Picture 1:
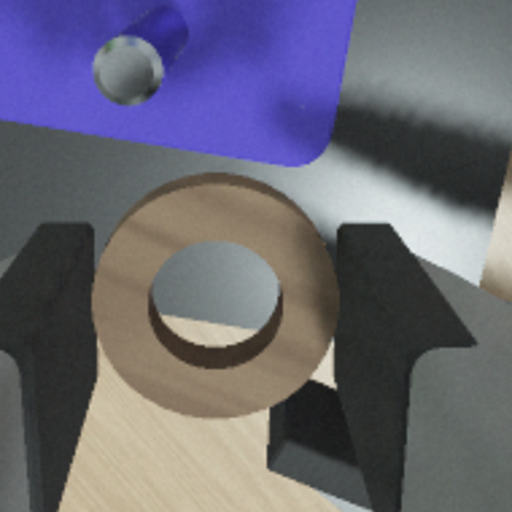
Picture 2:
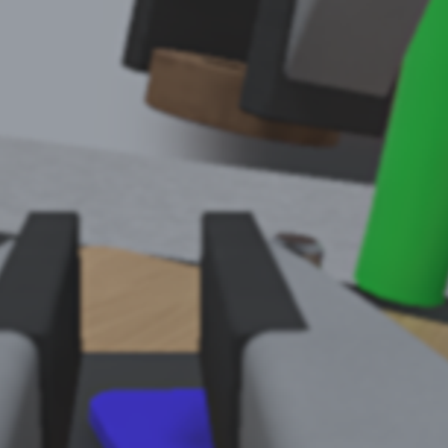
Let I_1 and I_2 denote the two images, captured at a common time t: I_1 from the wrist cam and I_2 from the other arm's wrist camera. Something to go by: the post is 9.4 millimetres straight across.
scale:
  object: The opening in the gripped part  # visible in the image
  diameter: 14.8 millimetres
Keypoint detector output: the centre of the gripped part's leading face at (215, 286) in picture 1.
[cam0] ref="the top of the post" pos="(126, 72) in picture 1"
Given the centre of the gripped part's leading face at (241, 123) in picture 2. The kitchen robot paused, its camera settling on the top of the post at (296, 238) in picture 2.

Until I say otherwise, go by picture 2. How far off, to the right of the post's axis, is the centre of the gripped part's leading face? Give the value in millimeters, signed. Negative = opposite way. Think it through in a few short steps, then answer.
Leading end at (241, 123), post at (296, 238)
Gap along the axis ≈ 19.8 mm
Pushed straight on, it lands at (222, 263)
Its miss has a component of 69.6 px to the left
Scale that way ≈ 6.64 px/mm
Offset = 69.6 / 6.64 = 10.5 mm
Answer: -10.5
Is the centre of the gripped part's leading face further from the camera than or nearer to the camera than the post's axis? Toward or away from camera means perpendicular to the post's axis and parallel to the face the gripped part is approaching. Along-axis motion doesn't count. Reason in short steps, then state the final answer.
Picture 2: leading end at (241, 123), post at (296, 238)
Picture 1: leading end at (215, 286), post at (126, 72)
Let g be the gap along the axis, d the offset away from picture 2's camera, and s the offset to the right in picture 2
s ≈ -10.5 mm
In picture 2 it looks 14.3 mm out along the axis: 0.98 g + 0.22 d + 0.01 s = 14.3
In picture 1 it looks 24.0 mm across the axis (right is positive): -0.99 d - 0.12 s = 24.0
Solving: g = 19.9 mm, d = -23.0 mm
Answer: nearer
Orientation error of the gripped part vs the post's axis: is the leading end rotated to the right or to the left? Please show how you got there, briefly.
Leading end at (241, 123)
10 mm back along its center line: (256, 50)
If it were straight, that would be at (250, 49)
The difference has a component of 6.6 px to the right
At about 7.44 px/mm, that's 6.6 / 7.44 = 0.9 mm
Its tail end leans asin(0.9 / 10) = 5° that way, so its leading end points to the left
Answer: left
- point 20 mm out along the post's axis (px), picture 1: (101, 100)
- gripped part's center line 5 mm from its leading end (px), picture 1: (215, 300)
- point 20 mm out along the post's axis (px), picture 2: (314, 116)
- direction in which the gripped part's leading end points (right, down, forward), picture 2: [-0.20, 0.97, 0.16]
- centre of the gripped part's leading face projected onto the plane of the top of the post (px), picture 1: (222, 233)
